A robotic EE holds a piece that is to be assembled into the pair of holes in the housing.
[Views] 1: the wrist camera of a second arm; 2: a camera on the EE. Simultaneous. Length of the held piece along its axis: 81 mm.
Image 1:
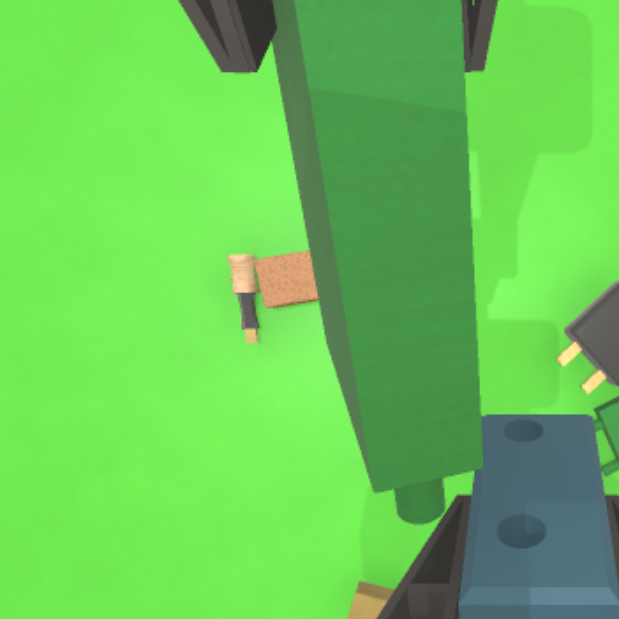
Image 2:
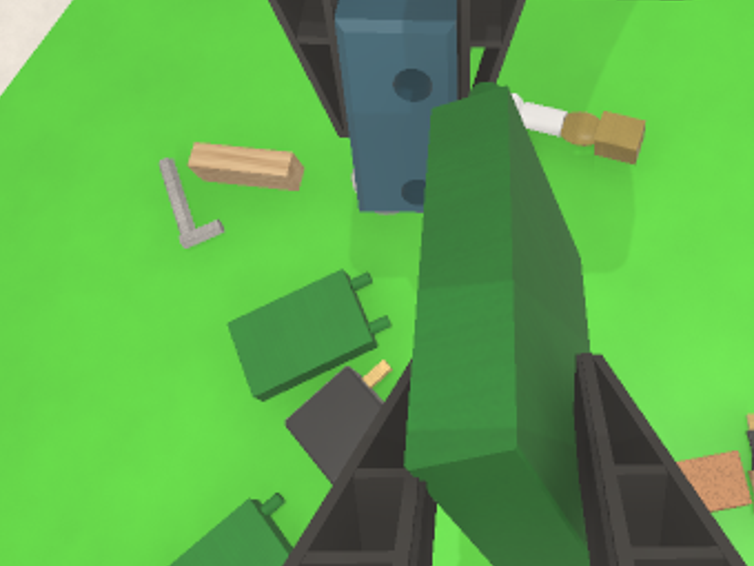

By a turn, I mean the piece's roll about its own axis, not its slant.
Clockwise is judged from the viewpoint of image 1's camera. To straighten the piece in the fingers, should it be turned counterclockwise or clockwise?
Clockwise
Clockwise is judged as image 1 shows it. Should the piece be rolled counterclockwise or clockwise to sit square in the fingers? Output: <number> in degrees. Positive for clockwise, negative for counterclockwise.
19.6
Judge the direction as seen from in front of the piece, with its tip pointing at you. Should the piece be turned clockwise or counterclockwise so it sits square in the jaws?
Counterclockwise
